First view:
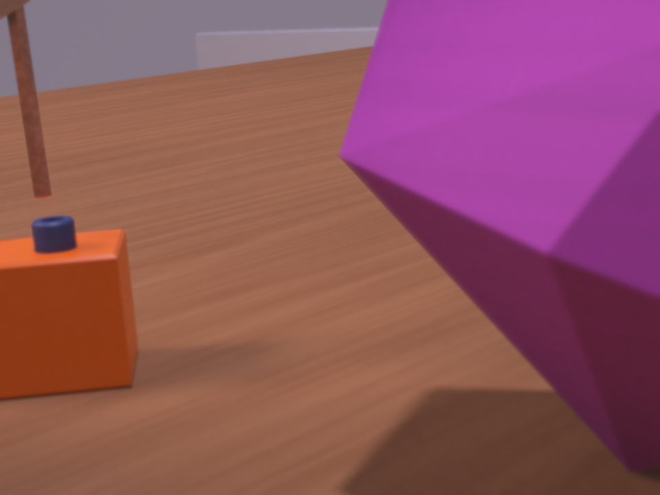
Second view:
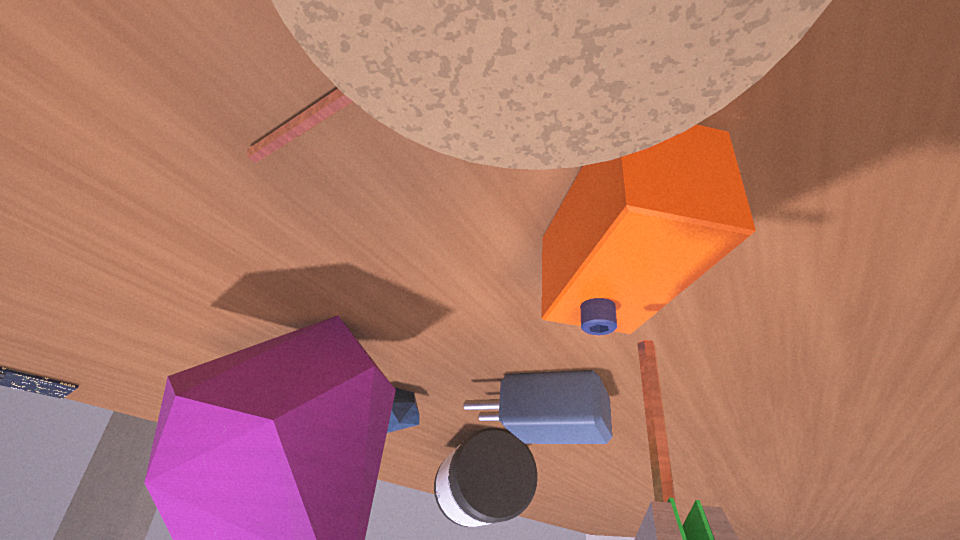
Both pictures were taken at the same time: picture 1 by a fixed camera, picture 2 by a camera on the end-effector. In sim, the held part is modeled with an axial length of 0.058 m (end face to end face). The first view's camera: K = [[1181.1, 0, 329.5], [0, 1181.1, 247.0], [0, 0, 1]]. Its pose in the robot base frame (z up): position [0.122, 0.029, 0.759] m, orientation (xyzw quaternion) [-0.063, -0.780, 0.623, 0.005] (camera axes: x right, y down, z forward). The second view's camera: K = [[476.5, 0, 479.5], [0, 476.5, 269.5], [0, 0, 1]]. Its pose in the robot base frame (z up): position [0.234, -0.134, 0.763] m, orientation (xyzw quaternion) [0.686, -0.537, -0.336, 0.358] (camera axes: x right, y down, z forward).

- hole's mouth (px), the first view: (52, 219)
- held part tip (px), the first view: (43, 196)
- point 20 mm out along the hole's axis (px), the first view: (37, 102)
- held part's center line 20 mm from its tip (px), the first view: (26, 83)
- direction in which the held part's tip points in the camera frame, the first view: [0.09, 0.97, 0.23]
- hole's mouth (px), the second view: (599, 328)
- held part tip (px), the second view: (646, 343)
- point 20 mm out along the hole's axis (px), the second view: (604, 430)
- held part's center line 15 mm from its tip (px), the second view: (655, 419)
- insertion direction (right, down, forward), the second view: [0.08, -0.85, 0.52]
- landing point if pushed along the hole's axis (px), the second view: (644, 330)
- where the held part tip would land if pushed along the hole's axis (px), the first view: (44, 211)

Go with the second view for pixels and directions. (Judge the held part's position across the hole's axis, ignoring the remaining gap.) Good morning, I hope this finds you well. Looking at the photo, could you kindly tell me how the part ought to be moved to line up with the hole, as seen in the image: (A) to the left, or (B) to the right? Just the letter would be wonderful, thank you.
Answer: A

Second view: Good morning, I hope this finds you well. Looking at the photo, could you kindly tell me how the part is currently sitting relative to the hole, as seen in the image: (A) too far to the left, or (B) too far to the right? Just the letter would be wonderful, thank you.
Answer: B

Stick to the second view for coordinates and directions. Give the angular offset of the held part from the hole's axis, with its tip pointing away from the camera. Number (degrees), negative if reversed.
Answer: +1
